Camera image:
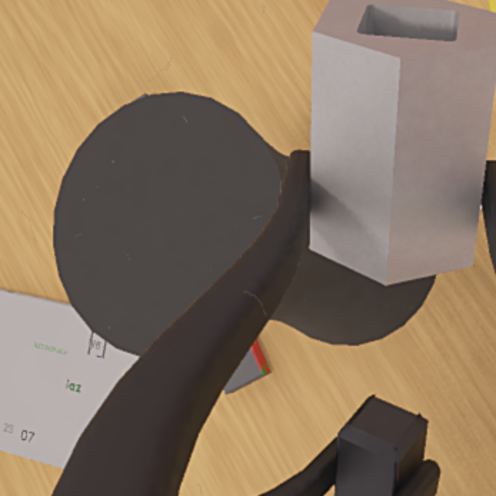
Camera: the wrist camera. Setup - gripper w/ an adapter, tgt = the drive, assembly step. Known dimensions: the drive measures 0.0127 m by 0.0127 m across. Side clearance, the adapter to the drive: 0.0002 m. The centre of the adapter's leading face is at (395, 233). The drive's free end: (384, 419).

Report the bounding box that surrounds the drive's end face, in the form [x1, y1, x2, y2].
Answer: [344, 392, 423, 449]
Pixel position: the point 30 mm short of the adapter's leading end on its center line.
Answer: (407, 50)
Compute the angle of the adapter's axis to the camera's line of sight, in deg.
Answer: 57.5°
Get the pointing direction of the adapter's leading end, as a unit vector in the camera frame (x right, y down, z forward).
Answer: [-0.04, 0.87, 0.49]
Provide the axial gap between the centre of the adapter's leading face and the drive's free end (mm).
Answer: 41 mm
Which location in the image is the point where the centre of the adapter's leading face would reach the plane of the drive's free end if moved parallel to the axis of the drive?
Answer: (378, 431)
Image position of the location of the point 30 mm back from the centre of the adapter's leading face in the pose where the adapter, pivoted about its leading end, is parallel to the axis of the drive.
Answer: (410, 48)
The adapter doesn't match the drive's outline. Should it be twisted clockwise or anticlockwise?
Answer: clockwise
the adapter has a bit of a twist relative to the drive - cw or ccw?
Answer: ccw
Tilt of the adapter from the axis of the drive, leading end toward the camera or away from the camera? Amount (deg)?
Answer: away, 1.5°
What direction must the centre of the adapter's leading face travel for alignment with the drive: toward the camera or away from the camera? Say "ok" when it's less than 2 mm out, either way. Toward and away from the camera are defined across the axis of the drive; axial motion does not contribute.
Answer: away
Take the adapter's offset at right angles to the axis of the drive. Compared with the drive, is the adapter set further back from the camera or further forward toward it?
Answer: Further forward
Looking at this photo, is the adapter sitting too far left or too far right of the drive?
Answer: It's sitting too far left.
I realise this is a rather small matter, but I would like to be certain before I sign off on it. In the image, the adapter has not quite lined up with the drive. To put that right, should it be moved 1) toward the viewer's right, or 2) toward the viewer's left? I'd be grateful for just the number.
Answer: 1
